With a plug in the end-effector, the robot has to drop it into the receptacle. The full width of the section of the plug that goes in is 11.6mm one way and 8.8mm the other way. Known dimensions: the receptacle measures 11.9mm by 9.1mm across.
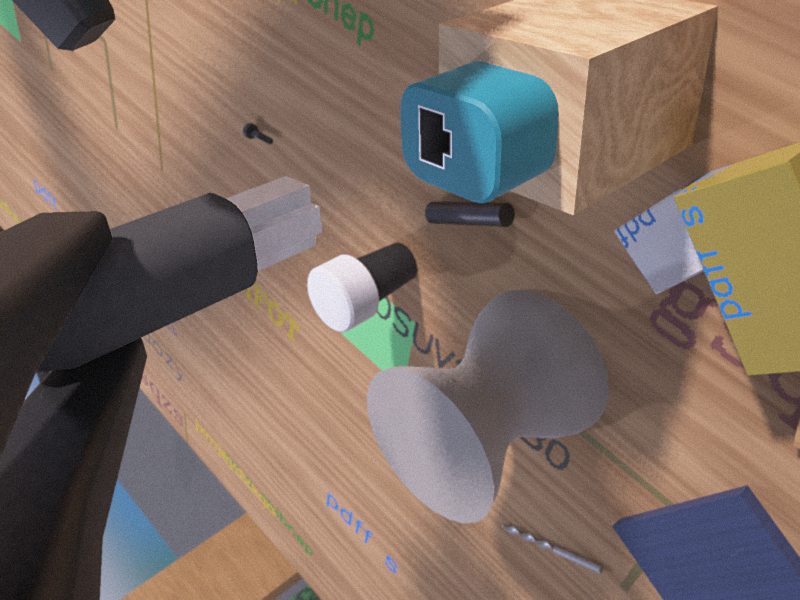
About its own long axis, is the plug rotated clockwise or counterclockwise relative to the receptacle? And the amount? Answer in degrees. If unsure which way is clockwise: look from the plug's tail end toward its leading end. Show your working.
Across its leading end, its midline runs from (298, 180) to (305, 239)
Matched to the receptacle, that would run from (299, 180) to (304, 238)
So it's rolled about 2° counterclockwise
=> 2° counterclockwise
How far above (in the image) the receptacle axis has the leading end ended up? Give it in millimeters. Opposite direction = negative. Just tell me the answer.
-2.9
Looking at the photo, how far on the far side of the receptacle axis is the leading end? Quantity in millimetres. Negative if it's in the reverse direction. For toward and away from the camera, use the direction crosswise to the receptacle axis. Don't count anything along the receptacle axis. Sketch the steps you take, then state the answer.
Leading end at (302, 210), receptacle at (431, 137)
Gap along the axis ≈ 41.6 mm
Pushed straight in, it lands at (458, 141)
Its miss has a component of 23.8 px toward the camera
Scale that way ≈ 3.19 px/mm
Offset = 23.8 / 3.19 = 7.5 mm
=> -7.5
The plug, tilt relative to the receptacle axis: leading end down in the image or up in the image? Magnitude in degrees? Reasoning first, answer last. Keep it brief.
Leading end at (302, 210)
30 mm back along its center line: (151, 272)
If it were straight, that would be at (152, 276)
The difference has a component of 4.1 px up in the image
At about 6.44 px/mm, that's 4.1 / 6.44 = 0.6 mm
Its tail end leans asin(0.6 / 30) = 1° that way, so its leading end points down in the image
=> 1° down
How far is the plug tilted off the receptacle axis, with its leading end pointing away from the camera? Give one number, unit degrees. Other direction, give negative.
+1
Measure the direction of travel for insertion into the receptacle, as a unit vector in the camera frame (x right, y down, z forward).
[0.72, -0.41, 0.56]
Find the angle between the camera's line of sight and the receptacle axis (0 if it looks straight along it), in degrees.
49
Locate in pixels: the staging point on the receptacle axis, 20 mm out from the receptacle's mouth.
(362, 166)
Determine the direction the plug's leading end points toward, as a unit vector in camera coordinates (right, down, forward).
[0.72, -0.39, 0.58]
